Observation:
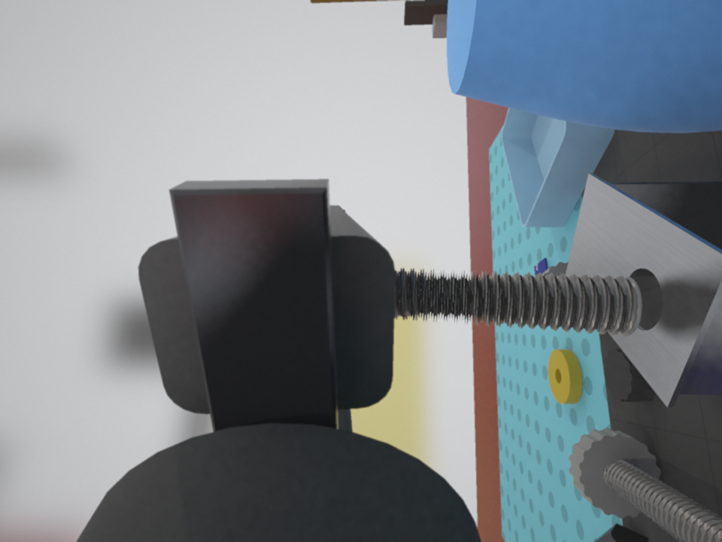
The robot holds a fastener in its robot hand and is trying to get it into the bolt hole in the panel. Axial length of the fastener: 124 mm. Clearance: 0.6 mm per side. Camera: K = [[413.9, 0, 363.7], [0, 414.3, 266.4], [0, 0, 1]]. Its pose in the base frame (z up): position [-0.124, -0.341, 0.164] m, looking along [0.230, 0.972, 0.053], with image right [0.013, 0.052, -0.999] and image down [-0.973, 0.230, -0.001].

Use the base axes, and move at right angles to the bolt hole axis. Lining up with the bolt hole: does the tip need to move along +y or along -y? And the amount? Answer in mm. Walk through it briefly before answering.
Move toward the bottom of the picture ≈ -2.4 mm, along [-0.99, 0.15, 0.00]
Move to the far side ≈ 4.4 mm, along [0.15, 0.99, 0.00]
y: -2.4 × 0.15 + 4.4 × 0.99 = 4.0 mm
=> 4.0 mm +y
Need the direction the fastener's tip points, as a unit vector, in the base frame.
[-0.07, -0.14, -0.99]
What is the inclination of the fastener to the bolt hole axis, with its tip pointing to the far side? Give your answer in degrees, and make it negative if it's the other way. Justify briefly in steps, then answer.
If it were straight, the fastener would be seen about 60° from end-on
It's seen about 69° from end-on
Its tail end leans 69 - 60 = 9° to the far side, so its tip points to the near side
=> -9
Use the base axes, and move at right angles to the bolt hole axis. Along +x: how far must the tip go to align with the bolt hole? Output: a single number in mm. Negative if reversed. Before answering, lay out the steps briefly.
Move toward the bottom of the picture ≈ -2.4 mm, along [-0.99, 0.15, 0.00]
Move to the far side ≈ 4.4 mm, along [0.15, 0.99, 0.00]
x: -2.4 × -0.99 + 4.4 × 0.15 = 3.0 mm
=> 3.0
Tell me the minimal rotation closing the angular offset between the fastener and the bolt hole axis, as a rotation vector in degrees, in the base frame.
[8, -4, 0]
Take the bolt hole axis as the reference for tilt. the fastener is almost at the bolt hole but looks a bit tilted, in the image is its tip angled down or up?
its tip is angled down.
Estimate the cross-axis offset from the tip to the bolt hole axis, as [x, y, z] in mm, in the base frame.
[3.0, 4.0, 0.0]
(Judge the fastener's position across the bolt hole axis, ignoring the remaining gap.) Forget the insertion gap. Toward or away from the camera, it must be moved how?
Away from the camera
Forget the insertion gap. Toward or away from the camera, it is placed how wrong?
Too much toward the camera
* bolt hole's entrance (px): (642, 299)
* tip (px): (629, 306)
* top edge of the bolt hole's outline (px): (640, 268)
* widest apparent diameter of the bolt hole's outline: 62 px
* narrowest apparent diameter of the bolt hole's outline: 38 px
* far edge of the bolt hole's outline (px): (624, 299)
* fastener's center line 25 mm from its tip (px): (549, 301)
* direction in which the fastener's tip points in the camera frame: [0.98, 0.04, -0.21]
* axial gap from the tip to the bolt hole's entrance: 6.7 mm
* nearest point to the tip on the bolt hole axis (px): (621, 299)
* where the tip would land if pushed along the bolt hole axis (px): (650, 306)
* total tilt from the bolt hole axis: 9°
